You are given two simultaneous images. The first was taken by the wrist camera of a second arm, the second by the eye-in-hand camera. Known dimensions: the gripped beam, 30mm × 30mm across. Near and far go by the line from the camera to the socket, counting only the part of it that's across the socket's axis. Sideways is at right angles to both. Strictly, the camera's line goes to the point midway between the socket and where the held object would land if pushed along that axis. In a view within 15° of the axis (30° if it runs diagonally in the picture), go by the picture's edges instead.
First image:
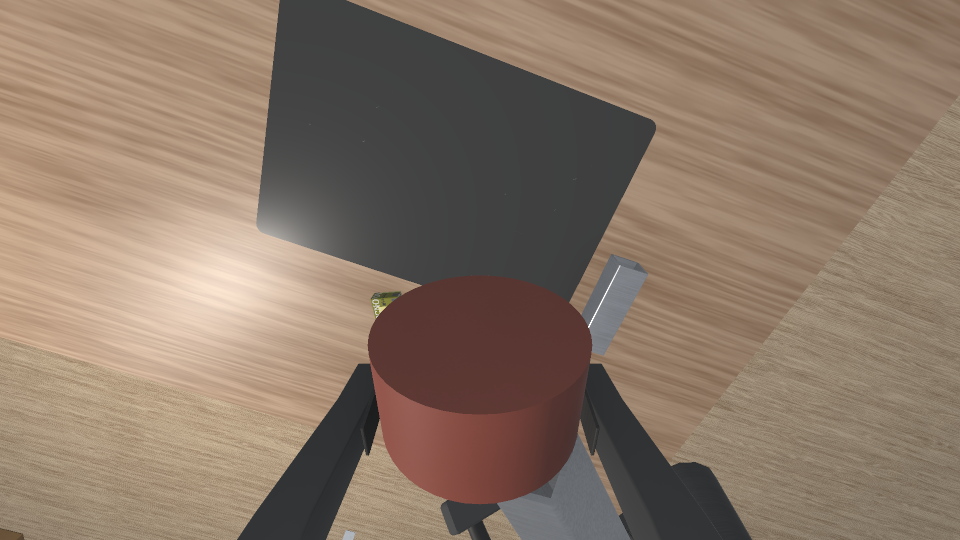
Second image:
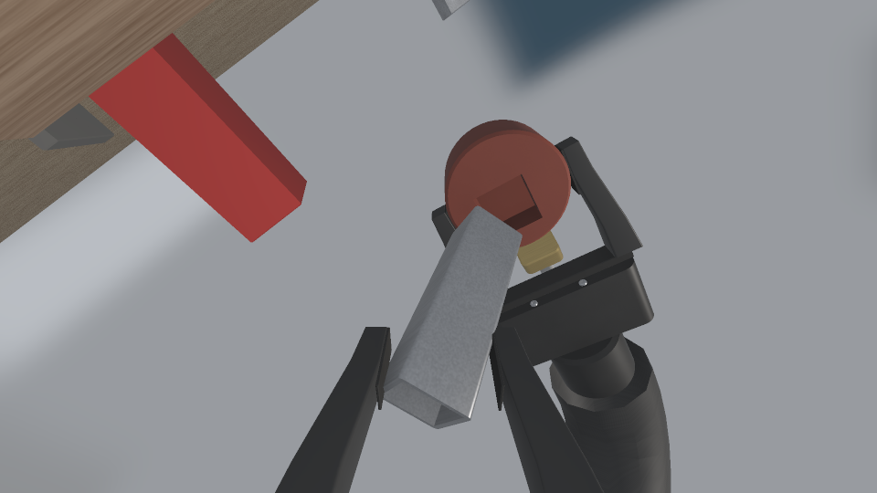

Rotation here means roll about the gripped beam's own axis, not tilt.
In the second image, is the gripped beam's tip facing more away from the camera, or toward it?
Away
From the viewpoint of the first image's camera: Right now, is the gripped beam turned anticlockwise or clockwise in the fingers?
Anticlockwise
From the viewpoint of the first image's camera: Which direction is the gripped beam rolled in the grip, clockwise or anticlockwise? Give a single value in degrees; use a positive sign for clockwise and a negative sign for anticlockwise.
-27.1
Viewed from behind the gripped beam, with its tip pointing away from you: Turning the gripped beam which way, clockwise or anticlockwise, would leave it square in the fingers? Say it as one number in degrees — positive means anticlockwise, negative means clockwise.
27.1
